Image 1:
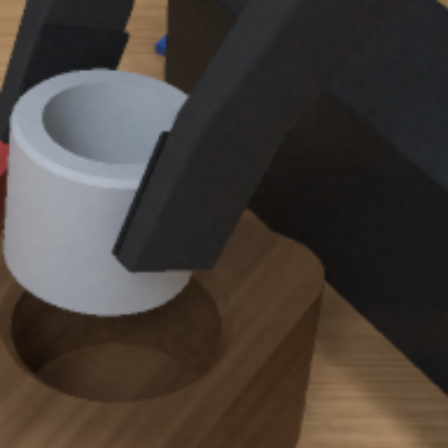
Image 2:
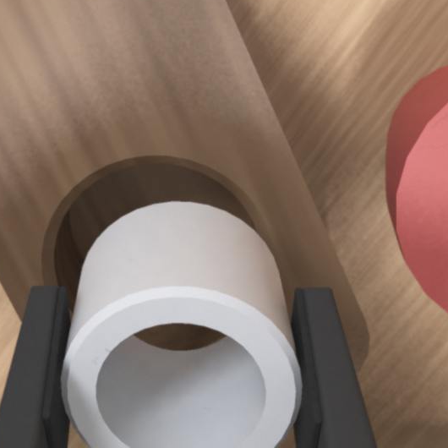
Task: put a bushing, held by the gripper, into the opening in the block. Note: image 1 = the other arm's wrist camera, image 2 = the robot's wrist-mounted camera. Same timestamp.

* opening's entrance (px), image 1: (116, 316)
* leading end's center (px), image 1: (98, 252)
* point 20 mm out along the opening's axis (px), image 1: (117, 227)
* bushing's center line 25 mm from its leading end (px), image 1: (113, 125)
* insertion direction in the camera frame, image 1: [0.01, 0.65, 0.76]
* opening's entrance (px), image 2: (156, 267)
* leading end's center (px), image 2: (179, 291)
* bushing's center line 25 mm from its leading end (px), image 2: (180, 392)
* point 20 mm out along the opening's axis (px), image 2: (154, 320)
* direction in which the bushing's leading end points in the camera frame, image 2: [0.07, -0.36, 0.93]
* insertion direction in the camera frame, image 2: [0.07, -0.25, 0.96]
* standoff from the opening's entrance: 12.2 mm
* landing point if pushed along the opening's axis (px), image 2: (179, 261)
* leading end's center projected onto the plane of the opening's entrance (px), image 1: (98, 305)

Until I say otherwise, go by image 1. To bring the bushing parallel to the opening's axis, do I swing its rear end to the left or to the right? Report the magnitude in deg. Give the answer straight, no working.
left, 5°

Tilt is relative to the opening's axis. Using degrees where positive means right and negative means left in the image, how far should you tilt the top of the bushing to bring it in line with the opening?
-5°

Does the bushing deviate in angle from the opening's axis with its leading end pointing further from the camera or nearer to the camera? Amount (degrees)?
nearer, 3°

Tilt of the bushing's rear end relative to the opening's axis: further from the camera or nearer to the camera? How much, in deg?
further, 3°

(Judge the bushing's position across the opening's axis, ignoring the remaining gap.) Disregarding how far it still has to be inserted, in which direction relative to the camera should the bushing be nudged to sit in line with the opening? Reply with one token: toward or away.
toward

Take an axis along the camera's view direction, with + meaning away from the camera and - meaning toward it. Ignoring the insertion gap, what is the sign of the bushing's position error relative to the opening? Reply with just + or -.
+

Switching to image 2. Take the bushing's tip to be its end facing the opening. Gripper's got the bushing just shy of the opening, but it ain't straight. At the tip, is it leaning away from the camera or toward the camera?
Toward

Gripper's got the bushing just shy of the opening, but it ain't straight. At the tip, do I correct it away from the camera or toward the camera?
Away
